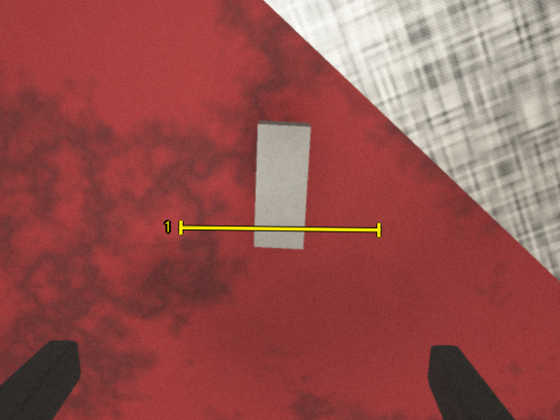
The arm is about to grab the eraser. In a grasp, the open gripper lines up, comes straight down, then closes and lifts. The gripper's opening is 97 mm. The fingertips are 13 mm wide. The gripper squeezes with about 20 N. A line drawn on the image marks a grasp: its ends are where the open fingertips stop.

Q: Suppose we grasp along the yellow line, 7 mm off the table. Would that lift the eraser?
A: Yes.
